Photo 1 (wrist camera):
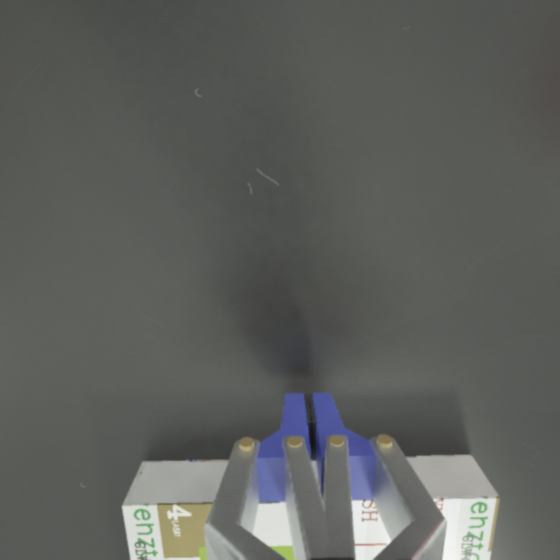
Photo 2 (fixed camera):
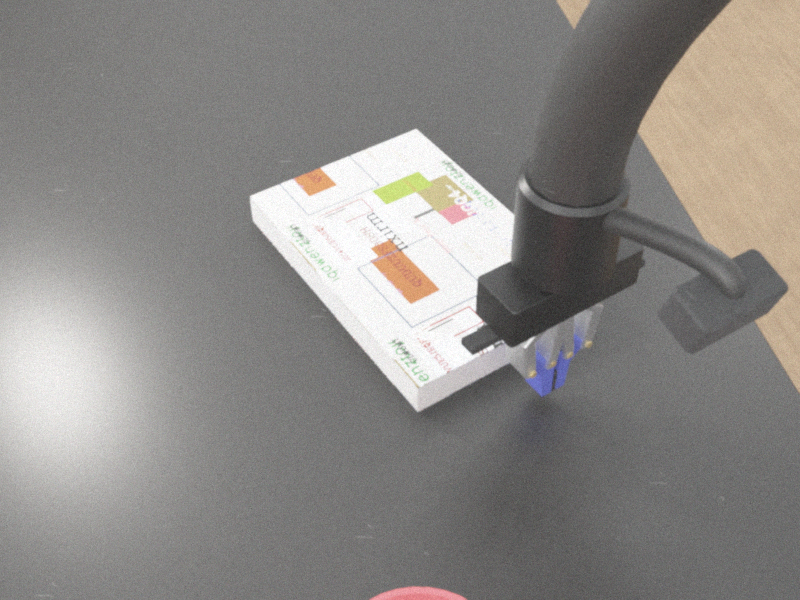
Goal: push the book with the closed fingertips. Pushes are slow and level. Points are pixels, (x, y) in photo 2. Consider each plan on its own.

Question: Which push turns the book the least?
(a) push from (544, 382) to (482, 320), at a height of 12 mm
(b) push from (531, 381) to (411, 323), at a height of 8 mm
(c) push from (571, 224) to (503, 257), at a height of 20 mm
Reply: (a)

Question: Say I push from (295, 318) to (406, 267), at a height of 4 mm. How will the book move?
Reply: It slides along with almost no turn.

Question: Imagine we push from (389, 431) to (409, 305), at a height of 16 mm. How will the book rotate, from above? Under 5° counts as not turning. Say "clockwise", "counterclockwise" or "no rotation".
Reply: counterclockwise

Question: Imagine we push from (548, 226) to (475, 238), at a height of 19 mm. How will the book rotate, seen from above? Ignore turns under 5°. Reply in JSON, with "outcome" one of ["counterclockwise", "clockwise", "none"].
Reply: {"outcome": "none"}

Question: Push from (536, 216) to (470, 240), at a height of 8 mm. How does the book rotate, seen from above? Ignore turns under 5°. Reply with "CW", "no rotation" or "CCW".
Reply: no rotation

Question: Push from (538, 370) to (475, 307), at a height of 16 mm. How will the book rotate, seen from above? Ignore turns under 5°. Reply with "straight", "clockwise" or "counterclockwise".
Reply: straight

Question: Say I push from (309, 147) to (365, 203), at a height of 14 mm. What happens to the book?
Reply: It slides along with almost no turn.

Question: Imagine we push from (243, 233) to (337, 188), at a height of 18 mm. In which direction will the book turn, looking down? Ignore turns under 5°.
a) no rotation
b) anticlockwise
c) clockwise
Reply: c

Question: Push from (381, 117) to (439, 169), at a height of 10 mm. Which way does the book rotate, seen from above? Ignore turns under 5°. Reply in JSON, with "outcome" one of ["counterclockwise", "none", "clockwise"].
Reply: {"outcome": "clockwise"}

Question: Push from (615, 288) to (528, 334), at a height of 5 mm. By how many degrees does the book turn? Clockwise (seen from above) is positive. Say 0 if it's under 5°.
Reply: 21

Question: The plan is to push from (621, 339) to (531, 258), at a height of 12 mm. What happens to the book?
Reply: It slides, and turns counterclockwise by about 15° (seen from above).

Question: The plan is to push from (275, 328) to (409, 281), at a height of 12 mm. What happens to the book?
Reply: It slides, and turns counterclockwise by about 10° (seen from above).

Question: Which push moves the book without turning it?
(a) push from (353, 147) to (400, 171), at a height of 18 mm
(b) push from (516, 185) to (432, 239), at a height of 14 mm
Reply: (b)
